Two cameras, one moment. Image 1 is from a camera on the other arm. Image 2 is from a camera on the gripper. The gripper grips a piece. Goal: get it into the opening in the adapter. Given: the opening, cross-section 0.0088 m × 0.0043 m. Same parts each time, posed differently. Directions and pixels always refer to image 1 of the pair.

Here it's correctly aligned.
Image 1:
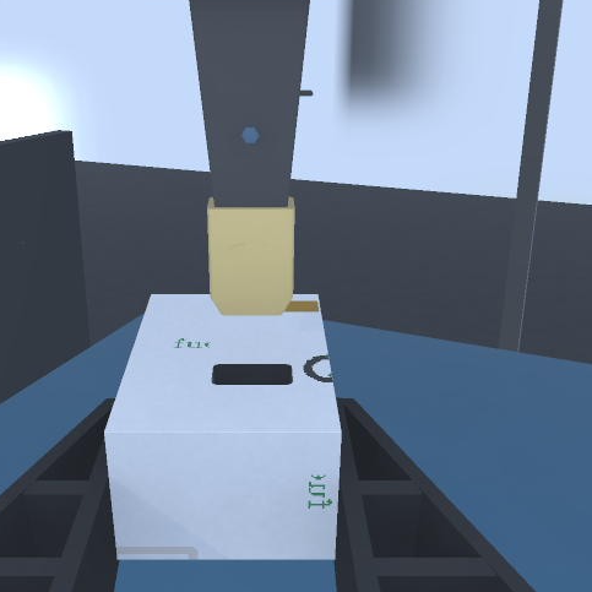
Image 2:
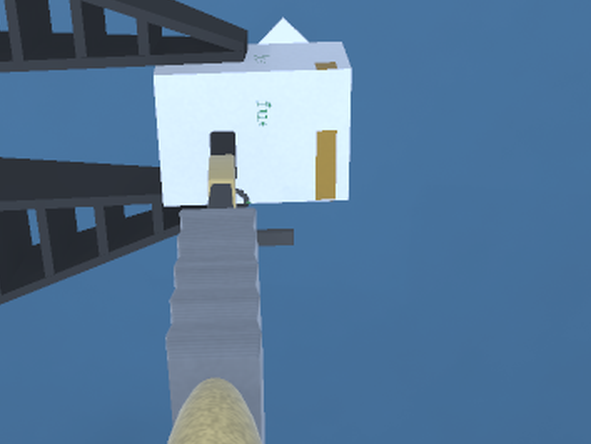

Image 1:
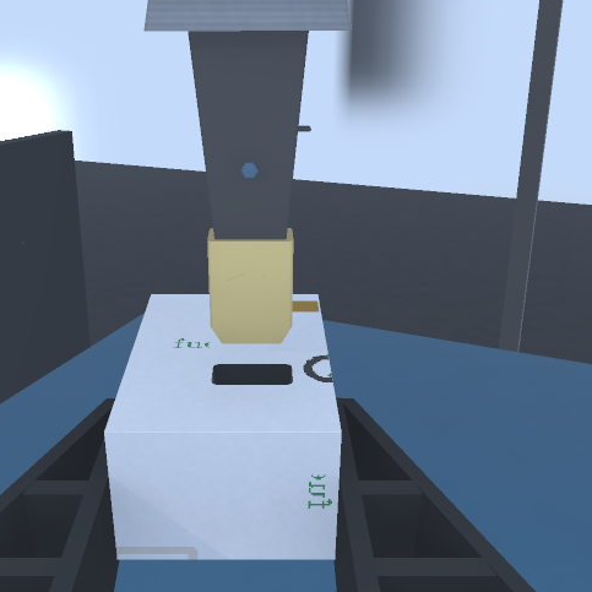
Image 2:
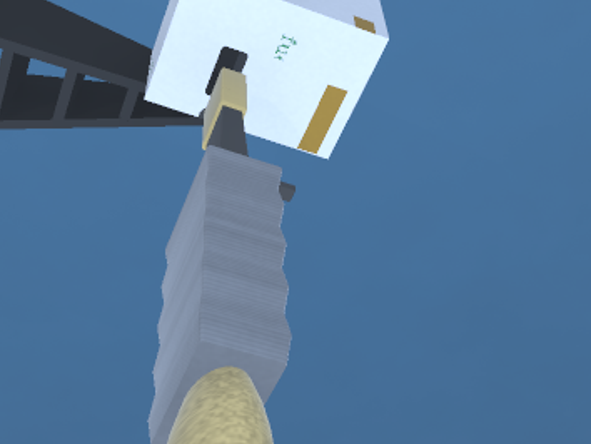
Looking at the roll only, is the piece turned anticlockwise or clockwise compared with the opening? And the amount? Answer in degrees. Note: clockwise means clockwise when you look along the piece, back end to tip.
0.0 degrees
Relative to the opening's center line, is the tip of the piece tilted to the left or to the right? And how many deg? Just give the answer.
0.2 degrees right
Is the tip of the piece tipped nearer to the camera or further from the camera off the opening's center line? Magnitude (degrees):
0.2 degrees nearer
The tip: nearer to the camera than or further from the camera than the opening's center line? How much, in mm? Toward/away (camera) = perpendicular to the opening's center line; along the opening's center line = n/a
0.1 mm nearer
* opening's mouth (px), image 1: (252, 374)
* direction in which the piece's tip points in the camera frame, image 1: [0.00, 0.92, 0.39]

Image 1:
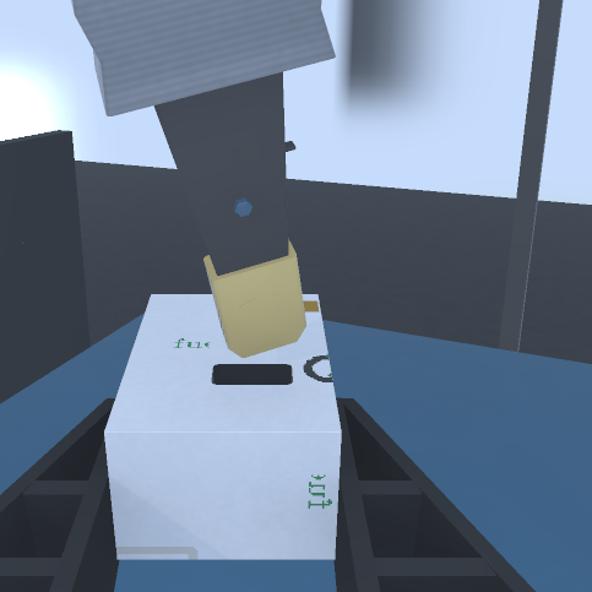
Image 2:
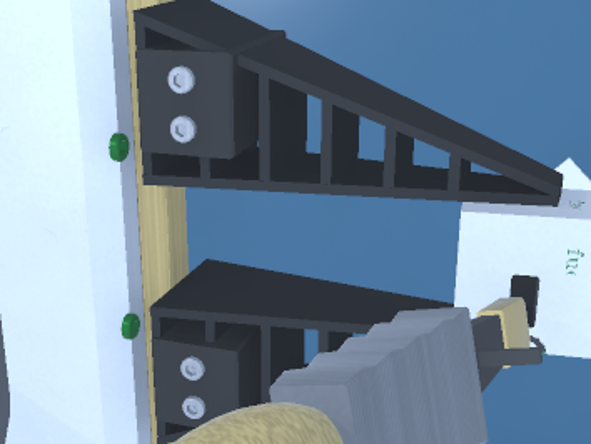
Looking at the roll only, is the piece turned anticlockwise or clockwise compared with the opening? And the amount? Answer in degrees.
14.5 degrees anticlockwise
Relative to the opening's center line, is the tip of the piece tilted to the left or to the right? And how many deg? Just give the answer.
8.3 degrees right
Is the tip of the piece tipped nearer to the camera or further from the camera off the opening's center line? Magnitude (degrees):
17.6 degrees further
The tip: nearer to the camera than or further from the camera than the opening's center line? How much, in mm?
0.6 mm nearer
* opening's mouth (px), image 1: (252, 374)
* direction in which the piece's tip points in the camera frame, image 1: [0.14, 0.75, 0.64]

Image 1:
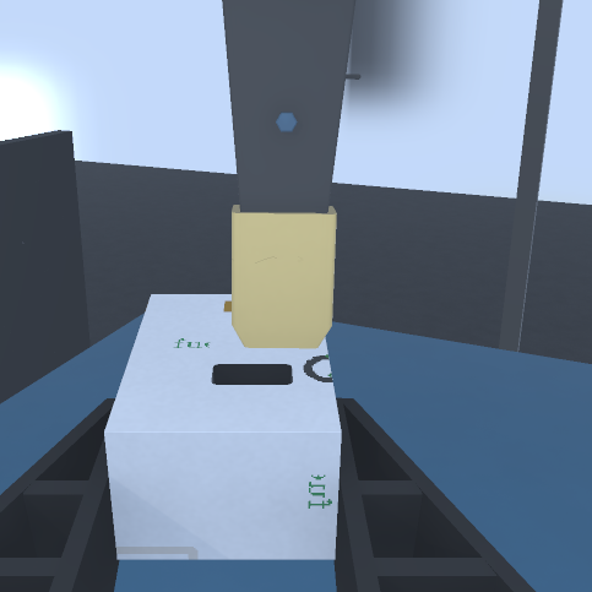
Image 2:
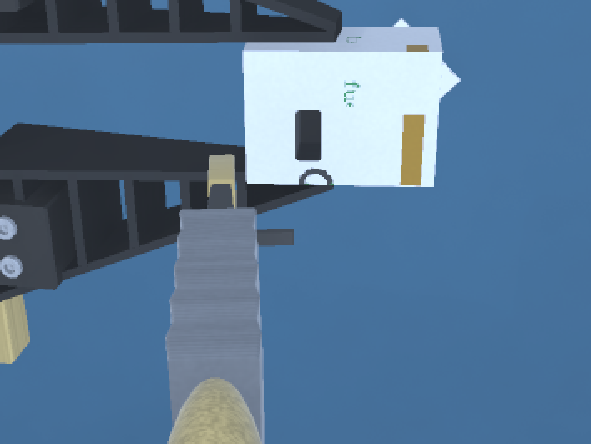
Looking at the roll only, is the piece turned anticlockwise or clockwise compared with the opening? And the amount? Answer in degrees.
0.0 degrees
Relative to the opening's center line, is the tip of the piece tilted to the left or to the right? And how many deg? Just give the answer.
0.7 degrees left
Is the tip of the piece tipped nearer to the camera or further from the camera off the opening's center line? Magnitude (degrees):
7.8 degrees nearer
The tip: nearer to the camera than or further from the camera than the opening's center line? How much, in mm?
12.8 mm nearer
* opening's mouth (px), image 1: (252, 374)
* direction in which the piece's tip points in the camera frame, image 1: [-0.01, 0.97, 0.26]

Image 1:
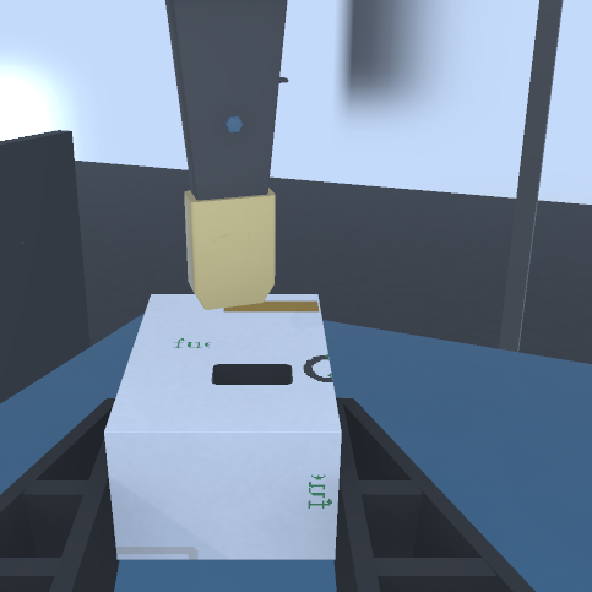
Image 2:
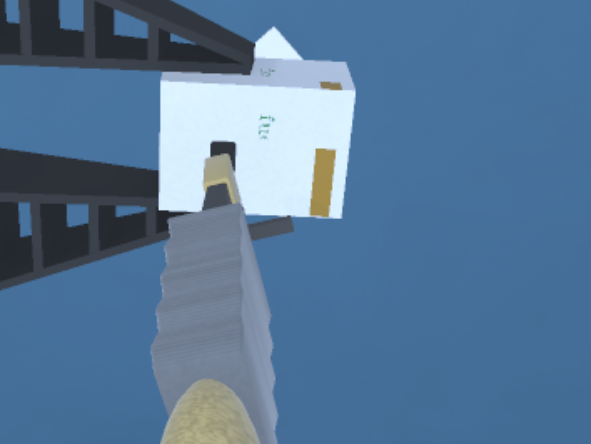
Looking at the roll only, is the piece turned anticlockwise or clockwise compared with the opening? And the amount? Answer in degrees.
16.8 degrees anticlockwise
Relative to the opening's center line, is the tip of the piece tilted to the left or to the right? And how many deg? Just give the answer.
0.0 degrees
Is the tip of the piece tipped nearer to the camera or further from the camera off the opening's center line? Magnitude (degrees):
0.0 degrees
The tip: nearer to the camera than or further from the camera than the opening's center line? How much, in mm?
0.2 mm further
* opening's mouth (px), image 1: (252, 374)
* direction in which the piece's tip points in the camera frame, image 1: [0.00, 0.92, 0.39]
